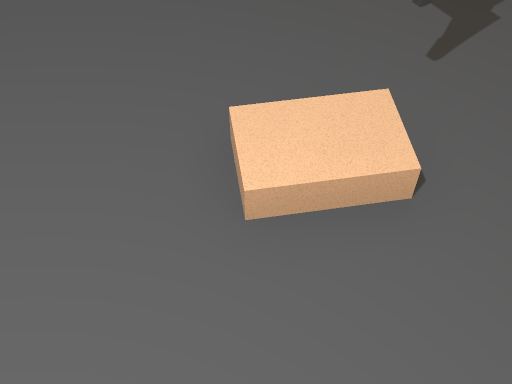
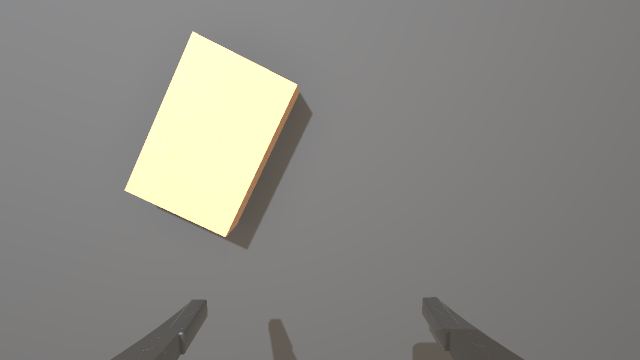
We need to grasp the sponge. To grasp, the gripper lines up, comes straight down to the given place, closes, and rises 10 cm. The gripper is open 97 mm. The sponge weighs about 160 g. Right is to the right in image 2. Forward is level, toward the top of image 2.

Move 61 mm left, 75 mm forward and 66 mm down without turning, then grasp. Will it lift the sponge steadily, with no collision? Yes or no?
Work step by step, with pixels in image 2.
Open fingertips: (138, 140) and (294, 140)
Their height above the table: 19 mm
Way in: clear.
The fingers overlap it by 10 mm from their tips.
Width at the pads: 76 mm
Once gripped, the pads press on it about 25° from head-on.
Weight: about 160 g
Center of mass: (216, 138), 2 mm horizontally from the middle of where it's gripped
The pads can hold that.
Answer: Yes

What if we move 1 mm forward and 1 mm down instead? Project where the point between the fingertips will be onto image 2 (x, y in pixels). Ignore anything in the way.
(315, 304)

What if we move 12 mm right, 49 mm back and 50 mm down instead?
(334, 339)

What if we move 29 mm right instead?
(379, 306)

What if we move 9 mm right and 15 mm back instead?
(334, 337)

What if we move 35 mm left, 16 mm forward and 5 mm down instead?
(239, 269)

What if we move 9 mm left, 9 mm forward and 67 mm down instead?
(301, 242)

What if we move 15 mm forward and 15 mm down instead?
(315, 262)
